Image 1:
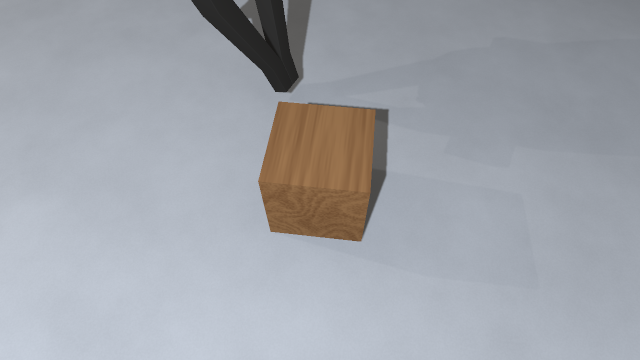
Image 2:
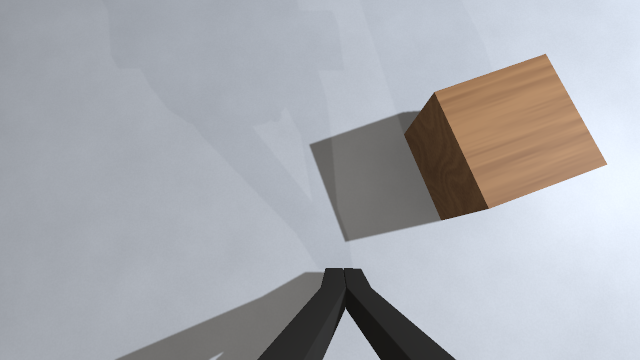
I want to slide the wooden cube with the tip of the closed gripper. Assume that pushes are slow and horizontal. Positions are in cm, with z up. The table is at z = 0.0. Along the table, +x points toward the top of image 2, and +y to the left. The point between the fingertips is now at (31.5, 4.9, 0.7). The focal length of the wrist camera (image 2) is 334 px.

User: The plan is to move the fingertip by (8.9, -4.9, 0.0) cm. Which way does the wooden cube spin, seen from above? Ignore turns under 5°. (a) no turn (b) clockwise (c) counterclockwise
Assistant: b

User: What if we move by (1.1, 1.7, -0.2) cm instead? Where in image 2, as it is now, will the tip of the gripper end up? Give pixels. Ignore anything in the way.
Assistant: (305, 251)

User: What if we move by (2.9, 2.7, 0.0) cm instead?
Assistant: (283, 211)

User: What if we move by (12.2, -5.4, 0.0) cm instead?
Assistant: (446, 29)
